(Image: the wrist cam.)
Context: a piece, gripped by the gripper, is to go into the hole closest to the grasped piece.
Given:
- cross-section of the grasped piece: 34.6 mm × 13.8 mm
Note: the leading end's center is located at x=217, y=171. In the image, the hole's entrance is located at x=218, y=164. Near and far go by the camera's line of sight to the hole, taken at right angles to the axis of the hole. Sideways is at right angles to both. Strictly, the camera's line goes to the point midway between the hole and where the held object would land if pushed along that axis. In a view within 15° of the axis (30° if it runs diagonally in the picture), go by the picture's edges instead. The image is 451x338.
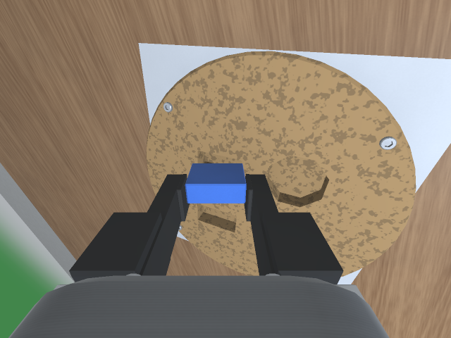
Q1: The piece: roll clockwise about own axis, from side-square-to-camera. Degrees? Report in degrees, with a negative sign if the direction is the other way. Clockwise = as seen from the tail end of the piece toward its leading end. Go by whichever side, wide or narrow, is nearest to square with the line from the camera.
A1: -5
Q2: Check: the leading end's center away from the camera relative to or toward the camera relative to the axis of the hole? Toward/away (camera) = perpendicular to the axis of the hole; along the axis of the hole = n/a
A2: Toward
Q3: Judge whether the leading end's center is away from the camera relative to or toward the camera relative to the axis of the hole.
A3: Toward
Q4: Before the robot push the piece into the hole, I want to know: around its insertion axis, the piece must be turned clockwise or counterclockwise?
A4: Clockwise
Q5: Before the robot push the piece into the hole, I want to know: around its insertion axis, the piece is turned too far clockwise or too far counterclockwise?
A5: Too far counterclockwise
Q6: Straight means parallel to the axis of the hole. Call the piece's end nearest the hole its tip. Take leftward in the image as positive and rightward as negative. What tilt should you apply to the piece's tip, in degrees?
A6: -16°
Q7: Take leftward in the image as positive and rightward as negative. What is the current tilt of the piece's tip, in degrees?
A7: 16°
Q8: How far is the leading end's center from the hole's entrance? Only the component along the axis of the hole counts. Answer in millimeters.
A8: 11.2 mm
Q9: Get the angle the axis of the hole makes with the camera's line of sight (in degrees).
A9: 36
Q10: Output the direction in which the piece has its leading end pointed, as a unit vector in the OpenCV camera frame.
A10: [0.00, -0.47, 0.88]
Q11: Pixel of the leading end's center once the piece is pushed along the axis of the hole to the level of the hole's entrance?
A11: x=223, y=164
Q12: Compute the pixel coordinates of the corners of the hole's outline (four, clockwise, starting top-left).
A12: x=197, y=150, x=242, y=160, x=240, y=178, x=197, y=167
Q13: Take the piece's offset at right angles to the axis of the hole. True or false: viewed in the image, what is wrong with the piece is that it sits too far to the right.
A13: True
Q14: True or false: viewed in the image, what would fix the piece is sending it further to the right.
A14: False
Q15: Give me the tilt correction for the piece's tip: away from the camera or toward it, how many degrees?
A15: Toward the camera, 14°
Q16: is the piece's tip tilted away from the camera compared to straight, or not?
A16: yes
